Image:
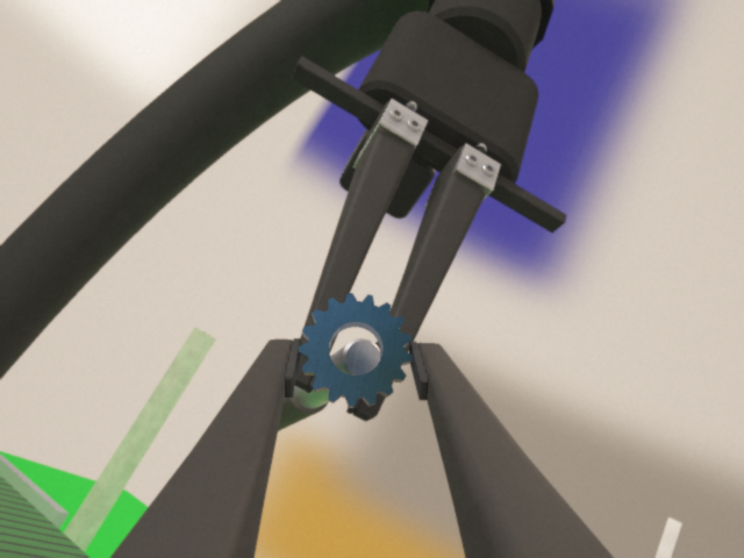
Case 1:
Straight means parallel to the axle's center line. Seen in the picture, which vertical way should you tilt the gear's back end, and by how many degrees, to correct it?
Up, 6°
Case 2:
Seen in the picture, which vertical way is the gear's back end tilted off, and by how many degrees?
Down, 6°
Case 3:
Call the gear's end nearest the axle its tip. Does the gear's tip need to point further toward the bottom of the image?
Yes
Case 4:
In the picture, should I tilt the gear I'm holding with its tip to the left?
Yes
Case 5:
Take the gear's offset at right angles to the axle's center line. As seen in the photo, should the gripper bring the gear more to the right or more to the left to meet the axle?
It should bring it more to the right.
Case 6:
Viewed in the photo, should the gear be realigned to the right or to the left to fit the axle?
Right
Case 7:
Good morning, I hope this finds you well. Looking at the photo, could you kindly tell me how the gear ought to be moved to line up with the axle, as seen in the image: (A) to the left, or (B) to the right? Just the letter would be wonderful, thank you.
B
